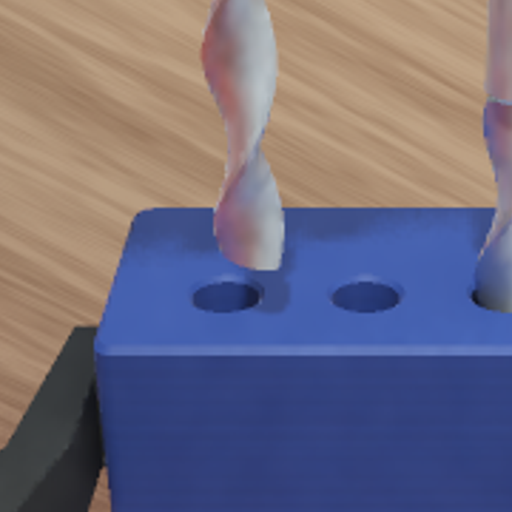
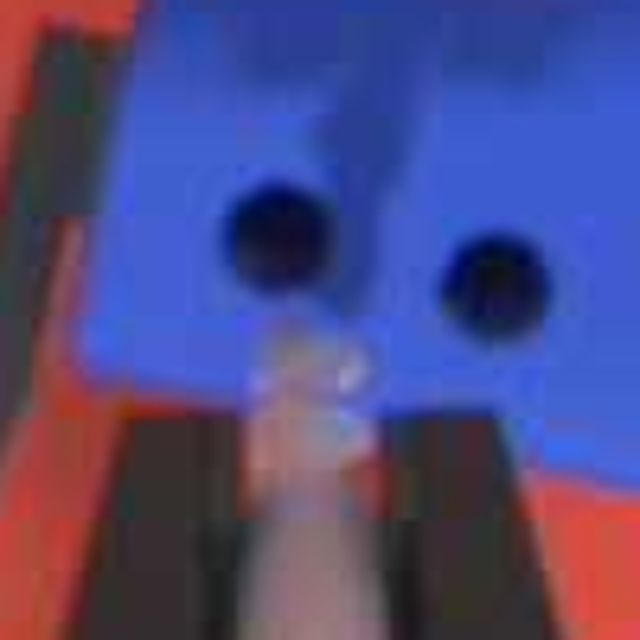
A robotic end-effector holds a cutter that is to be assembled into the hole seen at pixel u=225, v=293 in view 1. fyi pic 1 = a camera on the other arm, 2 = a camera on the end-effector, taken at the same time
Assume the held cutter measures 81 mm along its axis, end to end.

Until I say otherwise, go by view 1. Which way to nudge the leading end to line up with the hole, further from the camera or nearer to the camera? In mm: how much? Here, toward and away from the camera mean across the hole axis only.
further, 6.5 mm
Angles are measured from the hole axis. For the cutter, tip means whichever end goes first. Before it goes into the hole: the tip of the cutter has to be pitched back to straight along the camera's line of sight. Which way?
Toward the lens
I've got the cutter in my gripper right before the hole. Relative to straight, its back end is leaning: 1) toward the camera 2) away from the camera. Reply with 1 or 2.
1
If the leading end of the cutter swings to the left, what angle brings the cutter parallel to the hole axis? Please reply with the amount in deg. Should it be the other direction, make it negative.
0.8
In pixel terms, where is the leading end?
(250, 259)
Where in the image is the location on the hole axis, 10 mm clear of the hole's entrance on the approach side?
(221, 216)
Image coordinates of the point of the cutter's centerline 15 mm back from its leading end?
(243, 135)
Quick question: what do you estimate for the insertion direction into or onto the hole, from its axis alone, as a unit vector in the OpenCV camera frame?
[0.00, 0.86, 0.51]
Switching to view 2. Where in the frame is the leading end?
(309, 348)
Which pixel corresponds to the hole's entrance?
(278, 239)
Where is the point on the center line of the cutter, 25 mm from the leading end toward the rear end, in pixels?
(310, 440)
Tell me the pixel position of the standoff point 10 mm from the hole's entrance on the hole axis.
(280, 260)
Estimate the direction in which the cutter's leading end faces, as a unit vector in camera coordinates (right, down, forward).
[0.02, -0.29, 0.96]
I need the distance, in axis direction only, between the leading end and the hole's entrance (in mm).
7.7 mm
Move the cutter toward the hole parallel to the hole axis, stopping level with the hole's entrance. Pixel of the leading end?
(307, 330)
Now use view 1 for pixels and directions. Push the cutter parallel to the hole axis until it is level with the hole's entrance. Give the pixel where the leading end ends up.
(252, 319)
